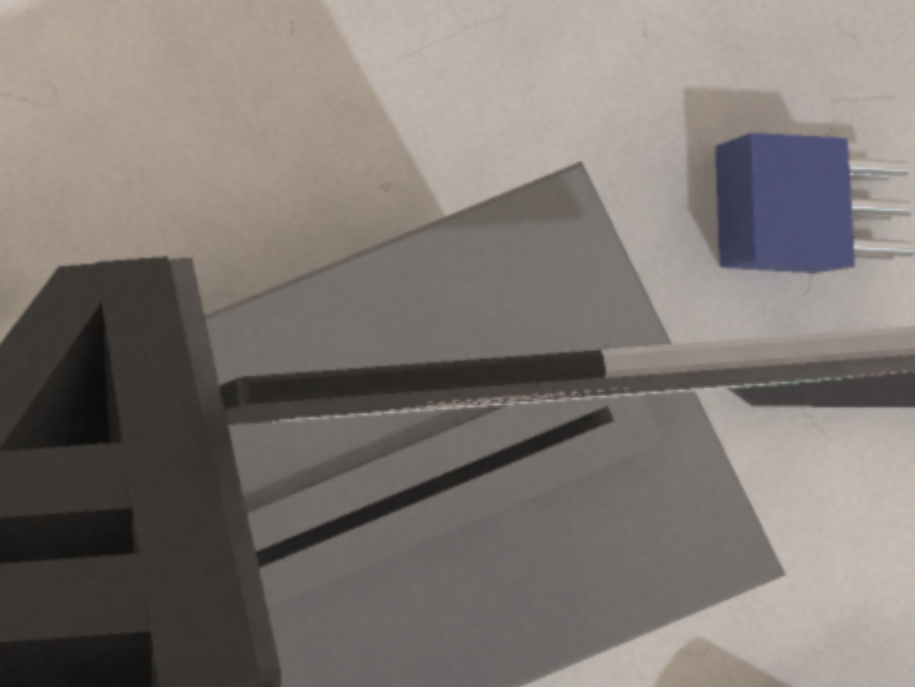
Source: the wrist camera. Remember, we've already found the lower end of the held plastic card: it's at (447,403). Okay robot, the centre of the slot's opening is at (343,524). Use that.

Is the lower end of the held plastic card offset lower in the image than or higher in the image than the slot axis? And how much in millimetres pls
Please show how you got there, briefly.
Leading end at (447,403), slot at (343,524)
Gap along the axis ≈ 19.6 mm
Pushed straight in, it lands at (400,401)
Its miss has a component of 123.0 px toward the top of the picture
Scale that way ≈ 11.04 px/mm
Offset = 123.0 / 11.04 = 11.1 mm
Answer: 11.1 mm higher

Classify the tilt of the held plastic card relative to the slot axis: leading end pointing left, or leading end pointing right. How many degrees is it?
1° left

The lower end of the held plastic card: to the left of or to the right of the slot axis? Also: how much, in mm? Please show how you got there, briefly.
Leading end at (447,403), slot at (343,524)
Gap along the axis ≈ 19.6 mm
Pushed straight in, it lands at (400,401)
Its miss has a component of 63.1 px right
Scale that way ≈ 10.75 px/mm
Offset = 63.1 / 10.75 = 5.9 mm
Answer: 5.9 mm right

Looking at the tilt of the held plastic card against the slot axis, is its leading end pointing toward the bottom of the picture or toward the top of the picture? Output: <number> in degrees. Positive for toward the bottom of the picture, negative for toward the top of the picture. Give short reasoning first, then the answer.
Leading end at (447,403)
50 mm back along its center line: (668,376)
If it were straight, that would be at (661,412)
The difference has a component of 35.4 px toward the top of the picture
At about 19.31 px/mm, that's 35.4 / 19.31 = 1.8 mm
Its rear end leans asin(1.8 / 50) = 2° that way, so its leading end points toward the bottom of the picture
Answer: 2

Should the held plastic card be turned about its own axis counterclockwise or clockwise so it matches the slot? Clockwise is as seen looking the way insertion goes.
Counterclockwise

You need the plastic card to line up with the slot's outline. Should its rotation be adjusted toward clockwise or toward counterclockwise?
It should be adjusted toward counterclockwise.
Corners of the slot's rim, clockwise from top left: (78,624), (599,408), (606,424), (85,640)
